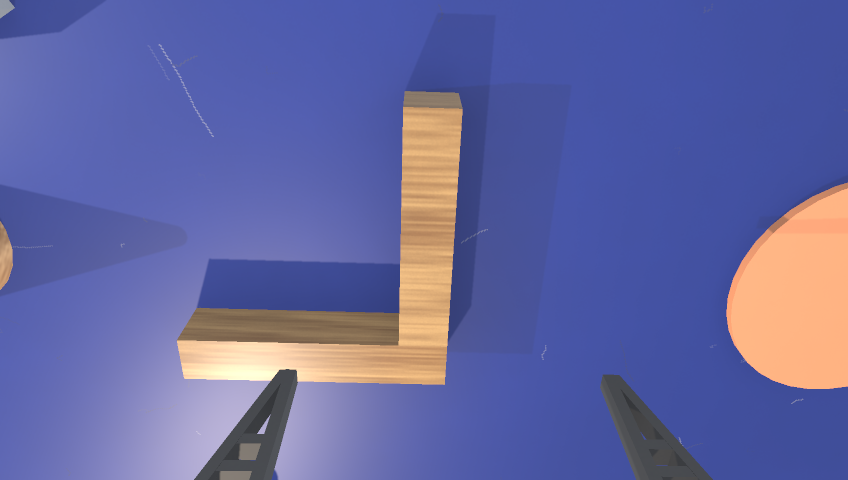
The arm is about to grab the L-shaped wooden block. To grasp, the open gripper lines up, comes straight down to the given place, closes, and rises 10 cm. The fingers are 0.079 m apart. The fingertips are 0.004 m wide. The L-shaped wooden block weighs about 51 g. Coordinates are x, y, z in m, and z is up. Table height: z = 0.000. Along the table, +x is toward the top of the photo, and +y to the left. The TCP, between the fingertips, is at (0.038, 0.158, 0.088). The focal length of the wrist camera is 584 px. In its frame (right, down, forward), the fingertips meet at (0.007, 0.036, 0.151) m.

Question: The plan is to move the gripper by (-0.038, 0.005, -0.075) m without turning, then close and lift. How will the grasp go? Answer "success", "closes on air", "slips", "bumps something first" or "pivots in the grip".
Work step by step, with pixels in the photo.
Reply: Open fingertips: (327, 328) and (523, 331)
Their height above the table: 0.014 m
Way in: a finger hits the L-shaped wooden block at (316, 344).
Answer: bumps something first

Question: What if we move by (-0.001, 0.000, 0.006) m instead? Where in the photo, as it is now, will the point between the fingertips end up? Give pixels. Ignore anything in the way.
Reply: (451, 400)

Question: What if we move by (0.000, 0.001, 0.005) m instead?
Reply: (445, 393)
